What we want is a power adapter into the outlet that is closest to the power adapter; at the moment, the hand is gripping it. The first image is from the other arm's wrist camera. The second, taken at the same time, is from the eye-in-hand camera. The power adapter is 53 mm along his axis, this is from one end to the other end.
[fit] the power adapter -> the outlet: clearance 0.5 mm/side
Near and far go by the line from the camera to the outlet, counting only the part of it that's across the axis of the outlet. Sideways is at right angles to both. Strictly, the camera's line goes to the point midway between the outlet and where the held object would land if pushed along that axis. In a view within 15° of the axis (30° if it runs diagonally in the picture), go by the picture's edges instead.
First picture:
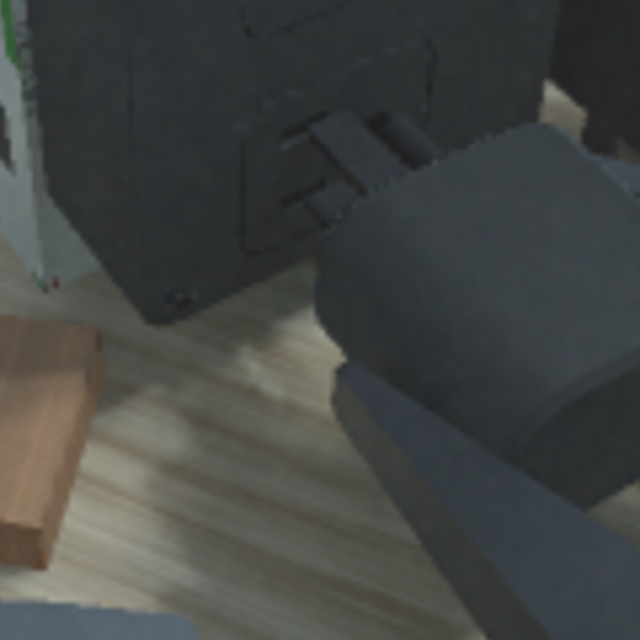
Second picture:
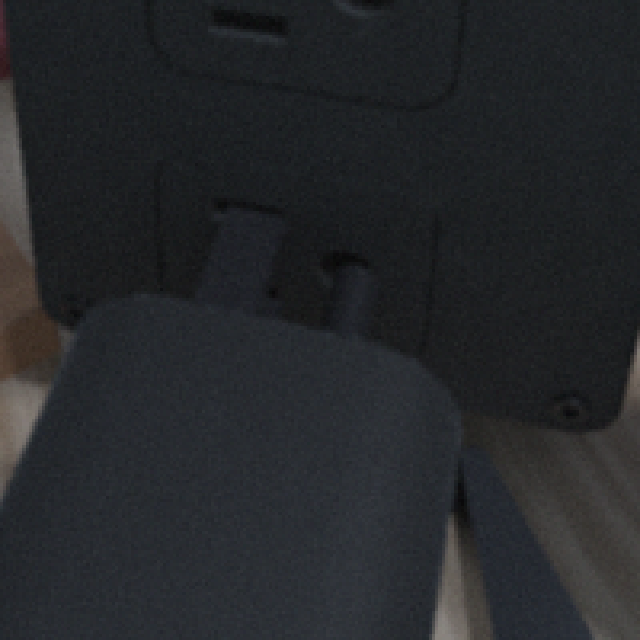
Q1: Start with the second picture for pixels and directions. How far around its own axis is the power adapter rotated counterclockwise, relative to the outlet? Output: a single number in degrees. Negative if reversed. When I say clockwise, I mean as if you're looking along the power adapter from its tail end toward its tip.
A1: 0
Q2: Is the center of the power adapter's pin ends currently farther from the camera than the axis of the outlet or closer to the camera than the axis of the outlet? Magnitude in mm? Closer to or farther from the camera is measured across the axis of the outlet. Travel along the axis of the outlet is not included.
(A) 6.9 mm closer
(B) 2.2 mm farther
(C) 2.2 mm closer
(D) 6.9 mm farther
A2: C
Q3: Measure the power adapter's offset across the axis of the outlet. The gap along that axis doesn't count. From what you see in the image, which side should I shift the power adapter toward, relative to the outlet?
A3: The left
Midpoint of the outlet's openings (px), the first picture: (337, 148)
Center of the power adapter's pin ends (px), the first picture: (356, 142)
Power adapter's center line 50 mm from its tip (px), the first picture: (616, 407)
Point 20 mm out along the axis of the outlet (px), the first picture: (431, 243)
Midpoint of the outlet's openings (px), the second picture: (292, 262)
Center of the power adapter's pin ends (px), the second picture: (302, 266)
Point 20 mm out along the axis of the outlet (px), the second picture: (252, 418)
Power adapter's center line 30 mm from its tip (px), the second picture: (231, 515)
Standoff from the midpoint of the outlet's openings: 2.0 mm
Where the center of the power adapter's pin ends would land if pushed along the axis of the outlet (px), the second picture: (306, 252)
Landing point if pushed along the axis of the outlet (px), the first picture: (347, 133)
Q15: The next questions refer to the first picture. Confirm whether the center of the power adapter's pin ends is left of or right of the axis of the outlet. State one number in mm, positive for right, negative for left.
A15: 2.3
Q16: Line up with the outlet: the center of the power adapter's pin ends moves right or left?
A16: Left
